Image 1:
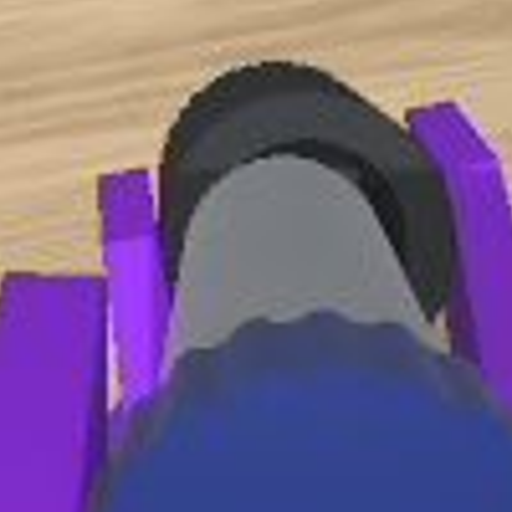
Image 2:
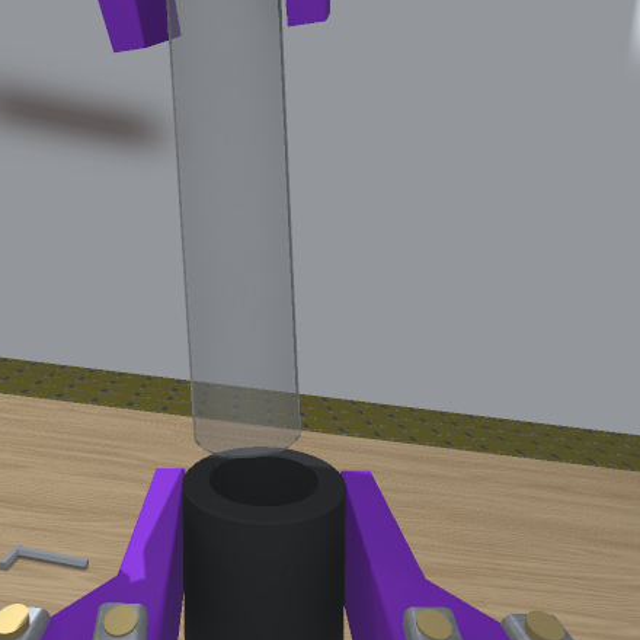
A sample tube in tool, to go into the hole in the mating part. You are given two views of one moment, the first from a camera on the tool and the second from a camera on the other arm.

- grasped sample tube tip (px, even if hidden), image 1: (284, 258)
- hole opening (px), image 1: (307, 241)
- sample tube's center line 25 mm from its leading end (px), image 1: (291, 307)
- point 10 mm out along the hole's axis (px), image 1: (316, 257)
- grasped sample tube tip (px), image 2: (247, 438)
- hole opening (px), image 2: (263, 478)
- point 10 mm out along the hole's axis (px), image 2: (263, 430)
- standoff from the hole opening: 8 mm
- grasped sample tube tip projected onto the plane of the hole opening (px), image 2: (247, 477)
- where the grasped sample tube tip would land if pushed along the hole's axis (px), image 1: (278, 245)
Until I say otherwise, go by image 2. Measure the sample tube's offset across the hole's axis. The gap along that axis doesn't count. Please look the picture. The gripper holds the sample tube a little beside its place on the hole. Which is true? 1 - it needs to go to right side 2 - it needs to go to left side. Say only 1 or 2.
1
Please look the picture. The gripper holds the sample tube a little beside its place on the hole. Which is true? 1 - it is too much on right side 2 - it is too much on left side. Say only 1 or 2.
2
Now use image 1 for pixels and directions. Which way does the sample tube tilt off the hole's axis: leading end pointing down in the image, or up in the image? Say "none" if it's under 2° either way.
none
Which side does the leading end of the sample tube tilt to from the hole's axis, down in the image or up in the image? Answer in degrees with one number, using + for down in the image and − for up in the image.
0
